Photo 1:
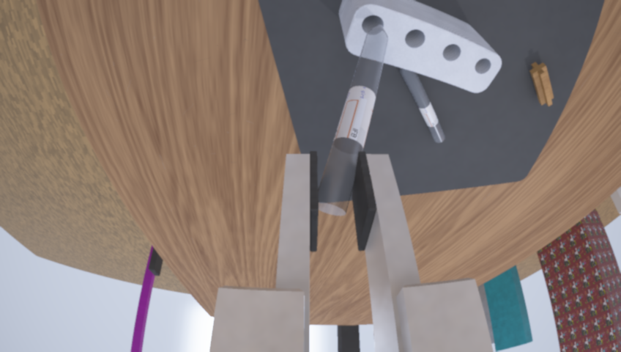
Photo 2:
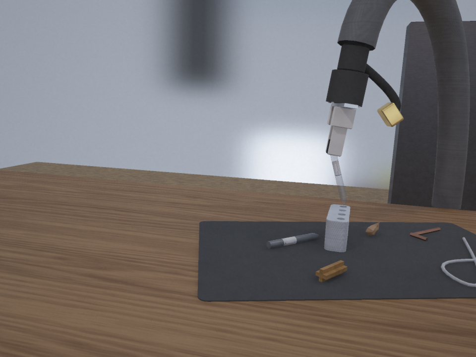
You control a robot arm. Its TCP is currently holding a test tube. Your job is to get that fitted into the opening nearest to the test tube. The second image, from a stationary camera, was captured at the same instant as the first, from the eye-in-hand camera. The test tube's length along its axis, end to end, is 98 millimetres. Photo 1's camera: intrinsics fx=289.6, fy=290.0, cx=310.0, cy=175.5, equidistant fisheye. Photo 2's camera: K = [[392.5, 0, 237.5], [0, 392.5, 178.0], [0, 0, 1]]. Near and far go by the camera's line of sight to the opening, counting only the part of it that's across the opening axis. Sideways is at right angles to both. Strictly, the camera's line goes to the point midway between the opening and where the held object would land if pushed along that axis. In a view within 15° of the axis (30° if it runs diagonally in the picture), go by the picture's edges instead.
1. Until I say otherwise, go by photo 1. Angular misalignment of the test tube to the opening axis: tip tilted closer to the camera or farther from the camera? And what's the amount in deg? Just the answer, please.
closer, 4°
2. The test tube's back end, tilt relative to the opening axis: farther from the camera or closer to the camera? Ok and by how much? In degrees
farther, 4°
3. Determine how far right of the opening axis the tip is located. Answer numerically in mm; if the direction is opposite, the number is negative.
3
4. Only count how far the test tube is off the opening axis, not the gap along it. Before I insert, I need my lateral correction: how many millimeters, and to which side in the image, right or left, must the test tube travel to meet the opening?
3 mm, left
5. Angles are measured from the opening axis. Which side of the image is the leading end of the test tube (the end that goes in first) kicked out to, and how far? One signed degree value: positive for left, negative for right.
-22°
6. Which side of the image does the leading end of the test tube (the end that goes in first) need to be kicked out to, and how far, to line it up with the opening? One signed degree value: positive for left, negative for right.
22°
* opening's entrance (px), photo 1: [372, 25]
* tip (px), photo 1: [380, 26]
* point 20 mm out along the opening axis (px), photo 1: [380, 41]
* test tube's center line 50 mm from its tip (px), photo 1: [361, 97]
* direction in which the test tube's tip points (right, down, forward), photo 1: [0.29, -0.88, 0.37]
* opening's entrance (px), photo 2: [343, 206]
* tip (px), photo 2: [344, 204]
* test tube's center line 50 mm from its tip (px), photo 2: [338, 174]
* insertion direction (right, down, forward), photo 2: [-0.03, 0.98, 0.19]
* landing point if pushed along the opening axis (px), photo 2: [344, 207]
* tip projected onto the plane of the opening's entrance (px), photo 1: [378, 23]
